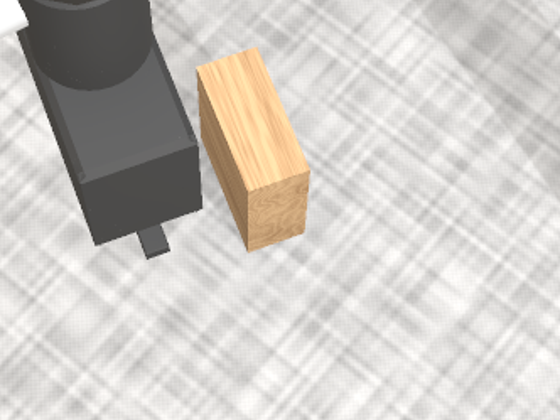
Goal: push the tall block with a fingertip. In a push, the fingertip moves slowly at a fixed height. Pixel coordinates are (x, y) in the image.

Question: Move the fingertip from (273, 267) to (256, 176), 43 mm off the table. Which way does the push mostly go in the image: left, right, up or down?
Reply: up

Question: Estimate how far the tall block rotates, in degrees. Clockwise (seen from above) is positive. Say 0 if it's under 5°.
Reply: 0
